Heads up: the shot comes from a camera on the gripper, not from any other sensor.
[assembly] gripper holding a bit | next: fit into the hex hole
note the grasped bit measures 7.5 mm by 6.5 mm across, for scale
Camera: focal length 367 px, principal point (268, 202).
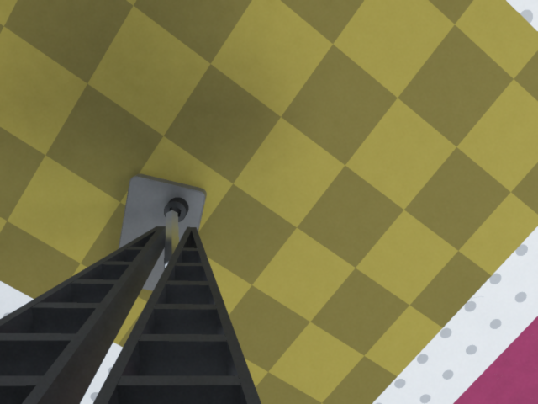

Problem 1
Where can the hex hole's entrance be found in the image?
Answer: (174, 212)
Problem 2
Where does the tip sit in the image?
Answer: (172, 215)
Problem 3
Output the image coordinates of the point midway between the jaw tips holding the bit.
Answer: (176, 235)
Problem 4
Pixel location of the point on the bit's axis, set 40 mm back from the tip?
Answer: (172, 246)
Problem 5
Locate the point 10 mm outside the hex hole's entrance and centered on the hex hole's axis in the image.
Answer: (171, 217)
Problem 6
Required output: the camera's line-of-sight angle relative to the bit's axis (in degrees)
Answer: 21 deg
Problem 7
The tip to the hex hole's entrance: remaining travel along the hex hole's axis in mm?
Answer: 9.3 mm
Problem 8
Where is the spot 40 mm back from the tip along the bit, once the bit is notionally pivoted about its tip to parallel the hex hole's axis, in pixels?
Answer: (154, 241)
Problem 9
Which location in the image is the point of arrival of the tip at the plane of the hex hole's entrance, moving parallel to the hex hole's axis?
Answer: (175, 211)
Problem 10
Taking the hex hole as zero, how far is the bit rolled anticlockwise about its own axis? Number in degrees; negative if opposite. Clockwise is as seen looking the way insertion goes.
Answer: 12
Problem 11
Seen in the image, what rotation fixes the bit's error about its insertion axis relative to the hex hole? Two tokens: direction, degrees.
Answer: clockwise 12
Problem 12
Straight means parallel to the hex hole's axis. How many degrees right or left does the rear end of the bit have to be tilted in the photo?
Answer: 11° left.
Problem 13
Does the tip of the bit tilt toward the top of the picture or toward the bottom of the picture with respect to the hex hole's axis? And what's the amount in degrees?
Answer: Up, 4 deg
